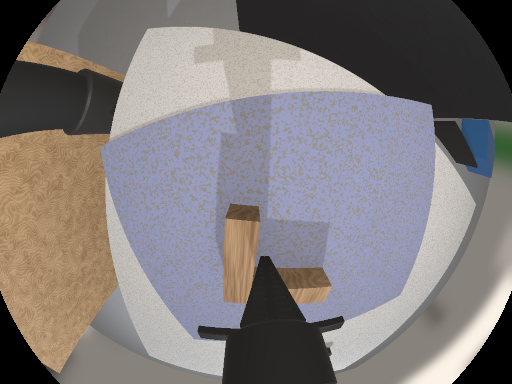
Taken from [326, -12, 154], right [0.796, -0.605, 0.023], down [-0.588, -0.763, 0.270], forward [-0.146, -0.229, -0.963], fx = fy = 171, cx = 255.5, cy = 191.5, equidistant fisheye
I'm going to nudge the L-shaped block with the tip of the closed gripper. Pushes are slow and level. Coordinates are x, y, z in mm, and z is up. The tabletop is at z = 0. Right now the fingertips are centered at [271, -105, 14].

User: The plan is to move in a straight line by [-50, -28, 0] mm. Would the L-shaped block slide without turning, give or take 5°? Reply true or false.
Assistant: false
